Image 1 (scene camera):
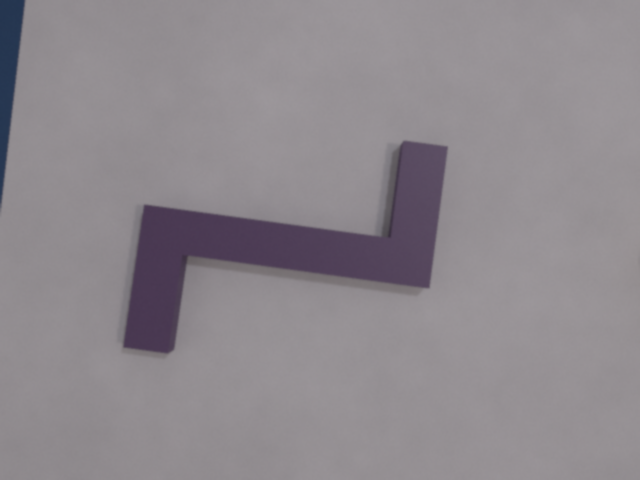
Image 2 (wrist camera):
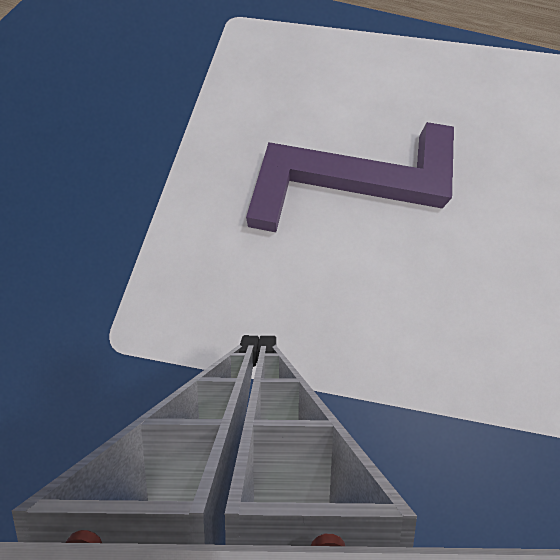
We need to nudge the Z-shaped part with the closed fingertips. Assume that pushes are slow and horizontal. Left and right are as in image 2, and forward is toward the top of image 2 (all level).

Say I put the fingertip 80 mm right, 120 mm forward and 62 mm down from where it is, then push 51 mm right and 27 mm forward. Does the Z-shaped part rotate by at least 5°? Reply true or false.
true
